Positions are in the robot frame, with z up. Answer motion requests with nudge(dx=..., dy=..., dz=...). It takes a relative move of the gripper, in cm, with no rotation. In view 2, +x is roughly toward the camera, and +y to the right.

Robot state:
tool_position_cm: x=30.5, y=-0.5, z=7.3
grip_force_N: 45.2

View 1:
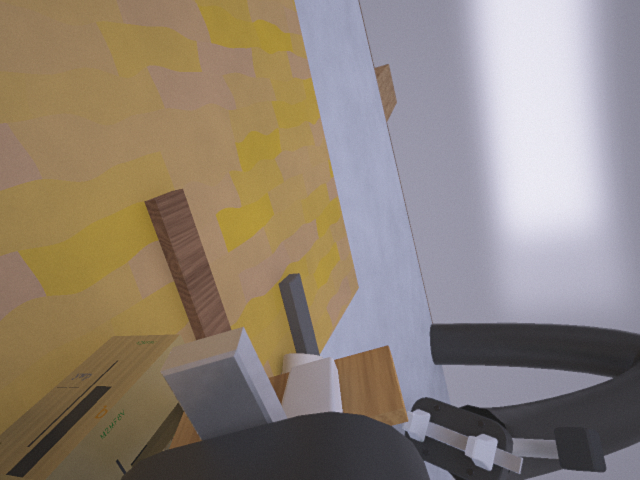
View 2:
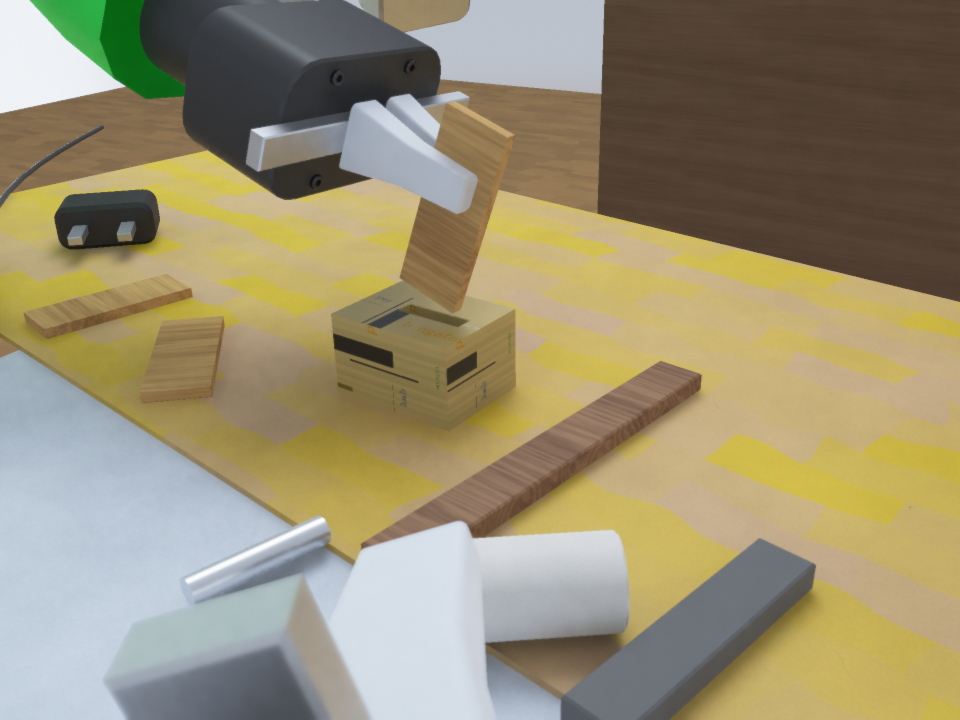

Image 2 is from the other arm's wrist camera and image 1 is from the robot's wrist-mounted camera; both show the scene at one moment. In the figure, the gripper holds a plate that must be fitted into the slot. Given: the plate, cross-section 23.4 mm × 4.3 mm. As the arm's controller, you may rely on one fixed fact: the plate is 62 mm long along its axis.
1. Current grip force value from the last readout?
45.2 N

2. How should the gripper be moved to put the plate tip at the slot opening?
nudge(dx=0.2, dy=0.1, dz=-0.7)

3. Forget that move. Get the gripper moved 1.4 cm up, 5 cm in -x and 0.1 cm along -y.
nudge(dx=-5.0, dy=-0.1, dz=1.4)
